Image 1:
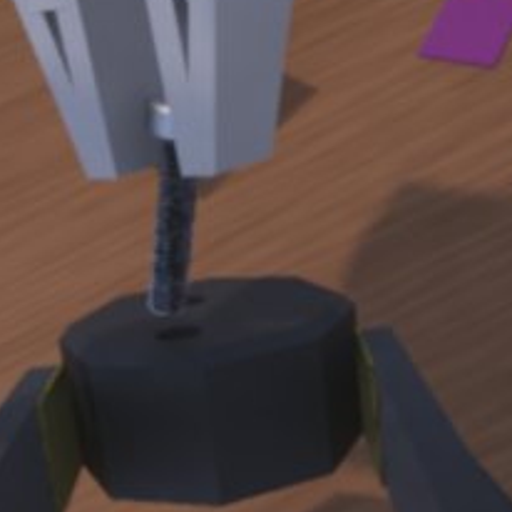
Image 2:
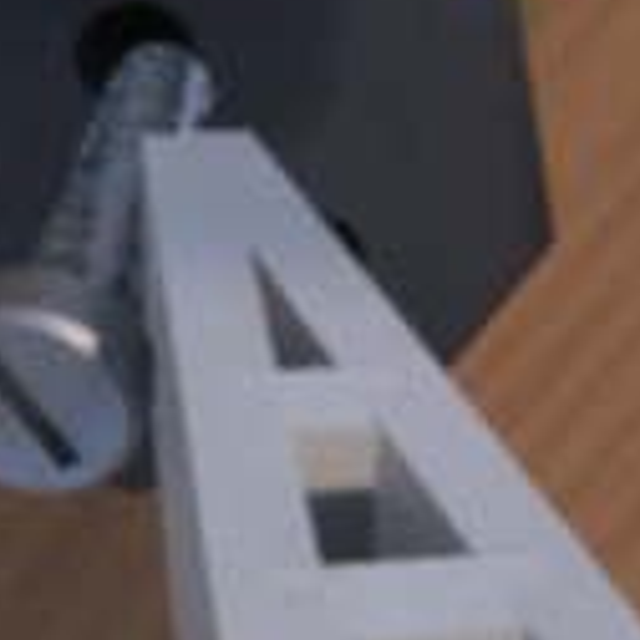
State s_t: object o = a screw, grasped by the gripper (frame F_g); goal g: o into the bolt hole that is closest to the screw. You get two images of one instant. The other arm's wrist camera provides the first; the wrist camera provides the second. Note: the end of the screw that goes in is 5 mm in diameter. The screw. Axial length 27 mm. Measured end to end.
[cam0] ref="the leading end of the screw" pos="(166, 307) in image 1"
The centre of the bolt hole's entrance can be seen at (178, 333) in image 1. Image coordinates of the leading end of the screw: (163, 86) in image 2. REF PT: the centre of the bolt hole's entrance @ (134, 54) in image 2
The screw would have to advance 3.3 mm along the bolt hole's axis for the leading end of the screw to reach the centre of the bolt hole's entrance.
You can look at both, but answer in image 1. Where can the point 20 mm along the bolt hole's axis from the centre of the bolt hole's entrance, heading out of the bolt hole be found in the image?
(156, 177)
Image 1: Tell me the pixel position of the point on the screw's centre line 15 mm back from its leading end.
(177, 195)
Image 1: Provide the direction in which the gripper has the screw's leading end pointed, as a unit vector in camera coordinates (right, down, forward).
[-0.12, 0.89, 0.45]
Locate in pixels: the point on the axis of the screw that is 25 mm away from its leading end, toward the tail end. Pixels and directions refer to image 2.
(37, 386)
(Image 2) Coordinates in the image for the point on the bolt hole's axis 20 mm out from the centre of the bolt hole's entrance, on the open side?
(164, 278)
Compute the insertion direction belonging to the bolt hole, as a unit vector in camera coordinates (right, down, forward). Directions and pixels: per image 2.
[-0.03, -0.56, 0.83]
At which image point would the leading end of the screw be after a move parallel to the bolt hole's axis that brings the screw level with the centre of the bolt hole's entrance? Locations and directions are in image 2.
(158, 53)
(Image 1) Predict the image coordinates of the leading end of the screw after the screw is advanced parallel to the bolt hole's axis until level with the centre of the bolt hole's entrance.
(170, 332)
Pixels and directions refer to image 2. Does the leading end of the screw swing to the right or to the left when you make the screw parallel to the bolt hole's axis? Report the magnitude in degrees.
Left, 16°
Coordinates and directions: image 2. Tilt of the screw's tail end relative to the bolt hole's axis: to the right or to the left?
Left
